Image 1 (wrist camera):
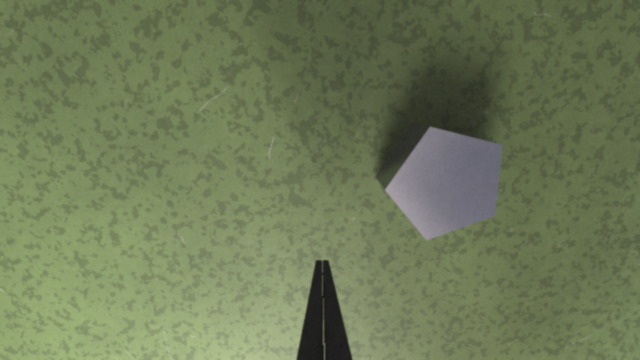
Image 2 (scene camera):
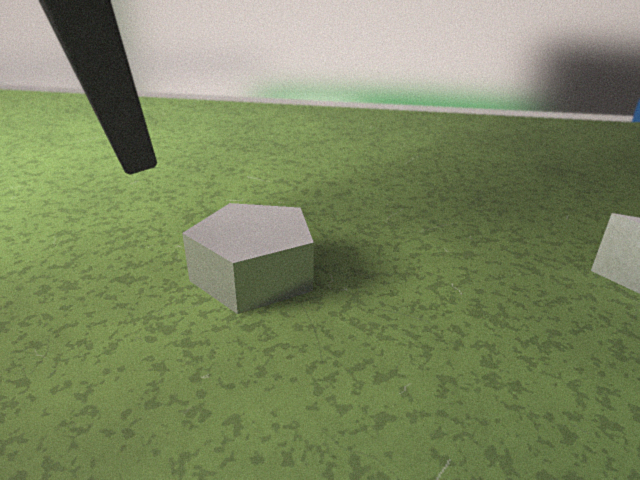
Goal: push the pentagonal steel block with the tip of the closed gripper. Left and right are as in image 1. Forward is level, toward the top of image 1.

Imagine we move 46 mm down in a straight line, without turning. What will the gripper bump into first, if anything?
The table
